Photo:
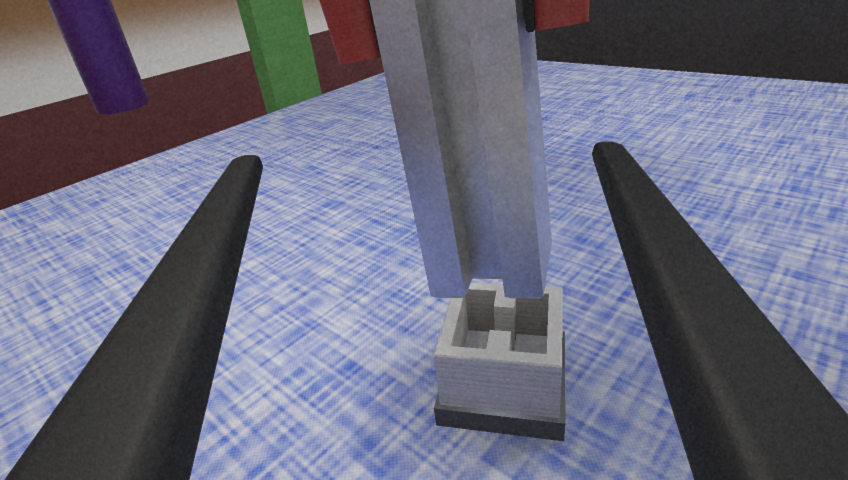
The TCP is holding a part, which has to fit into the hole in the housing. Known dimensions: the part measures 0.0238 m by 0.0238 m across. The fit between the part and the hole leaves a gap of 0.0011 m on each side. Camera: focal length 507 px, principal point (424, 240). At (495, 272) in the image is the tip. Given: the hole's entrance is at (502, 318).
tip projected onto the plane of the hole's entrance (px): (498, 369)
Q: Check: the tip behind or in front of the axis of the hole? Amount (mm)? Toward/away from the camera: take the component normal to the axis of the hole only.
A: in front, 20.0 mm
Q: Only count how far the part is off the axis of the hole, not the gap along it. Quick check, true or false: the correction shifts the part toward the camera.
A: False
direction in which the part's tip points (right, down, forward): [0.18, 0.89, 0.42]
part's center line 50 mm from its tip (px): (462, 41)
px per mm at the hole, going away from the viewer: 2.3
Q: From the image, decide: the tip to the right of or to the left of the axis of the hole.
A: left
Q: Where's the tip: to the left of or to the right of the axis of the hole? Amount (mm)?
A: left, 1.4 mm
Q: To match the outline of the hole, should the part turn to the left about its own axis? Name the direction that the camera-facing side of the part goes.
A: no
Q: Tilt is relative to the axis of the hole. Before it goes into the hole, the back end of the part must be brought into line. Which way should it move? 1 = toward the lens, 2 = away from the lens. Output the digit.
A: 1
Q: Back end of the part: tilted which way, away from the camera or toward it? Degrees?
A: Away from the camera, 6°
